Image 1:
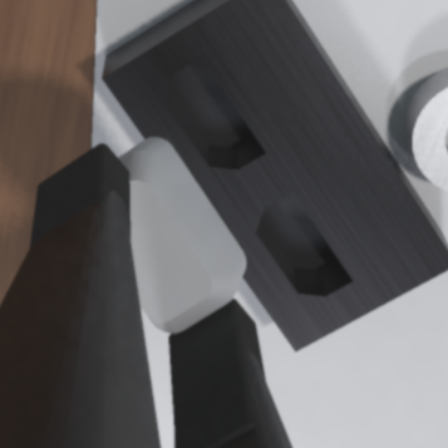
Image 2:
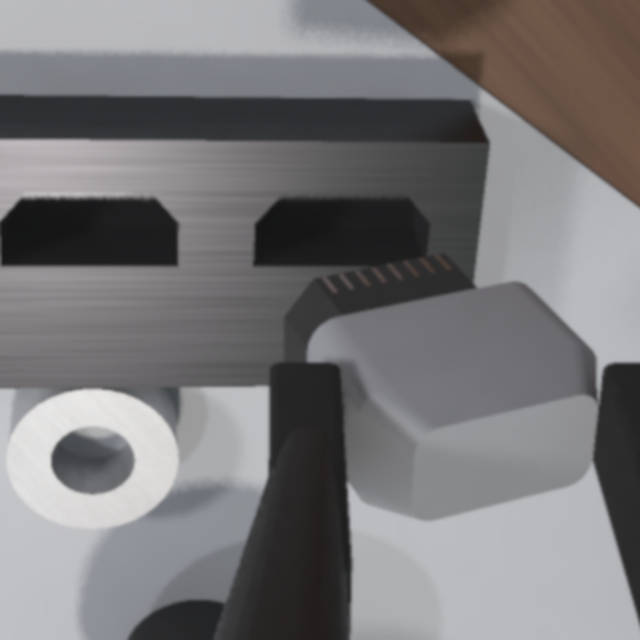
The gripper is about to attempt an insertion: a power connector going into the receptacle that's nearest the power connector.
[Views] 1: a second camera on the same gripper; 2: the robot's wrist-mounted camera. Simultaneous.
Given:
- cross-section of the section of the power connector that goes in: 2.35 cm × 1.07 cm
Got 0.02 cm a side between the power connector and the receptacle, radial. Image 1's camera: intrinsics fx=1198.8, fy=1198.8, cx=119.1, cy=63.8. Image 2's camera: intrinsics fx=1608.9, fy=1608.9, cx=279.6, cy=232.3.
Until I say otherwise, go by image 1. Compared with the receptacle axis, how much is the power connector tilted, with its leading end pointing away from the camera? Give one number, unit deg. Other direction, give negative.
14.2
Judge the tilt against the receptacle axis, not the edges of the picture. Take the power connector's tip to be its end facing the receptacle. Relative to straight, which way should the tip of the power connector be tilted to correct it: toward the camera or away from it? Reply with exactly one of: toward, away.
toward
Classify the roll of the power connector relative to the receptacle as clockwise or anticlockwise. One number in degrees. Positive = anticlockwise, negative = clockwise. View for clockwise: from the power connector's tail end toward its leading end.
2.6
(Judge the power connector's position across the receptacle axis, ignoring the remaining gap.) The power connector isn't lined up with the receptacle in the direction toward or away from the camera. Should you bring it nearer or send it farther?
Nearer
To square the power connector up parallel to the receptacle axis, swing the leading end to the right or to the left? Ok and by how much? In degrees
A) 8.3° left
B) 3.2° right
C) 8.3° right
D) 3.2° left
A
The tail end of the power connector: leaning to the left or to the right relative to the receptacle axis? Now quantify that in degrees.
8.3° left
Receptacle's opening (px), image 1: [210, 120]
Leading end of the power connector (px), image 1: [180, 208]
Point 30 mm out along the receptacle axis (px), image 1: [215, 184]
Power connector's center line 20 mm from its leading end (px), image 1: [161, 234]
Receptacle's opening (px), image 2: [342, 230]
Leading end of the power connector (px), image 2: [377, 304]
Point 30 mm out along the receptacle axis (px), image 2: [371, 349]
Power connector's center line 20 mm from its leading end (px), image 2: [454, 396]
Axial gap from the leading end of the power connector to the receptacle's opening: 31.4 mm
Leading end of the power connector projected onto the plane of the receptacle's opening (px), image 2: [345, 183]
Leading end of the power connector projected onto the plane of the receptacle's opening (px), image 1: [180, 138]
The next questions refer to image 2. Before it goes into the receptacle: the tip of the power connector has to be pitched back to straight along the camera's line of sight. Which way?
Away from the lens
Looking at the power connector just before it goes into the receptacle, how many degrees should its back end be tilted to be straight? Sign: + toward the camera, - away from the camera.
+4.7°
